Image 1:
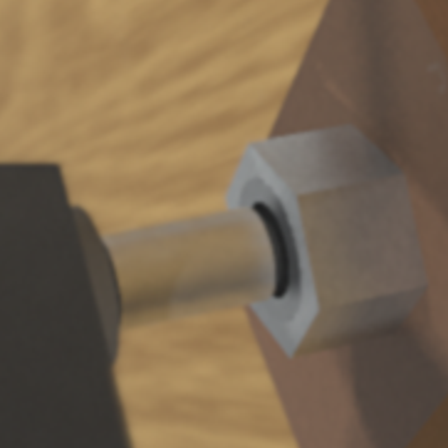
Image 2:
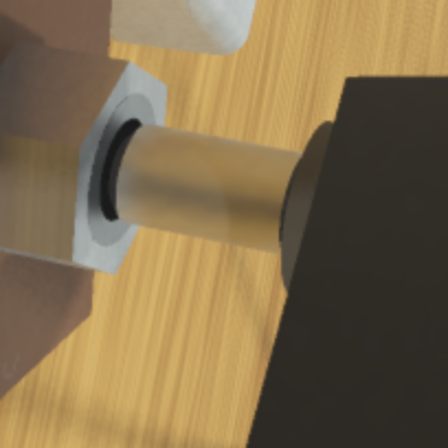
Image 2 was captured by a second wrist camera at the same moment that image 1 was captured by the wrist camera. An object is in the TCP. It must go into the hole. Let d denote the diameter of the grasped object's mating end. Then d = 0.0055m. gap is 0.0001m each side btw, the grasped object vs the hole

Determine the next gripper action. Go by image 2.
It's lined up and straight, so guide it straight in.

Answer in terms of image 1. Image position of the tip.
(267, 250)

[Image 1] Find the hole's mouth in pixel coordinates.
(269, 249)

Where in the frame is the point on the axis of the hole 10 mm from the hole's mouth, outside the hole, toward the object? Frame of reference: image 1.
(110, 282)

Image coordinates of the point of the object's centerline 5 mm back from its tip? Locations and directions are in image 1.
(188, 266)

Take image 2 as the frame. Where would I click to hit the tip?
(124, 170)

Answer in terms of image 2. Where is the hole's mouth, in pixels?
(122, 169)

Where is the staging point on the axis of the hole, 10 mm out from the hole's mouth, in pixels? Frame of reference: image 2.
(291, 202)

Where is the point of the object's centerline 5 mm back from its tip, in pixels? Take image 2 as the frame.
(208, 186)

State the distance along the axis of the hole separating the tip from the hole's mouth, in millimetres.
0.2

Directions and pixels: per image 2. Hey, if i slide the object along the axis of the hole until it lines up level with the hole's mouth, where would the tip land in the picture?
(122, 169)

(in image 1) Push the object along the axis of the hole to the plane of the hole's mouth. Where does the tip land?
(269, 250)
